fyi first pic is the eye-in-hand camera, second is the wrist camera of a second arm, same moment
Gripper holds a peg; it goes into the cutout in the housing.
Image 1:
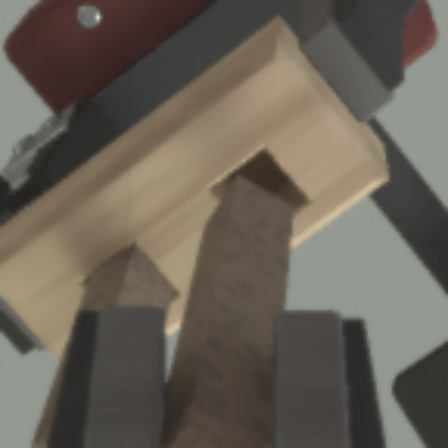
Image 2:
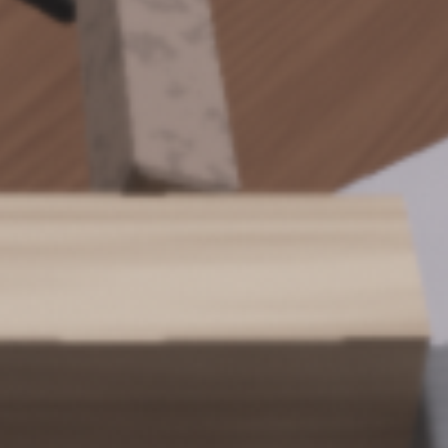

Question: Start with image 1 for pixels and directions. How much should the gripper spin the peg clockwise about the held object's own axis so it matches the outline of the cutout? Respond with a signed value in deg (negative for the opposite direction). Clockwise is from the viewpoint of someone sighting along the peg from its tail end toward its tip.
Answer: 20
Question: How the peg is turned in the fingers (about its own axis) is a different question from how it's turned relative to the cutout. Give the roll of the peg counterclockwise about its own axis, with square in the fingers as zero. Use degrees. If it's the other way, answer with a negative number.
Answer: -29
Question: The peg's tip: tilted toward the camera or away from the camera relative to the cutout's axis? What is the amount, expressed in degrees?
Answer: toward, 1°
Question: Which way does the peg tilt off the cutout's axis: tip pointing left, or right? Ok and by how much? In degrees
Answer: right, 1°
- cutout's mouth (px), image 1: (258, 195)
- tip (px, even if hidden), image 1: (249, 214)
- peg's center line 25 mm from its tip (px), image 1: (235, 298)
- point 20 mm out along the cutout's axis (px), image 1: (253, 253)
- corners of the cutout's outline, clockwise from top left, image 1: (208, 189), (264, 148), (309, 201), (252, 241)
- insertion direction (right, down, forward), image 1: [0.03, -0.20, 0.98]
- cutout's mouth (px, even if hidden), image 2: (181, 277)
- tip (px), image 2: (167, 219)
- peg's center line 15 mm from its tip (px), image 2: (152, 100)
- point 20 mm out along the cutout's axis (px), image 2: (168, 111)
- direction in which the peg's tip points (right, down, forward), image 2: [0.03, 0.52, -0.86]
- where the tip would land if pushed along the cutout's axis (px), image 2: (171, 283)
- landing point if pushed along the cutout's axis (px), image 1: (251, 194)
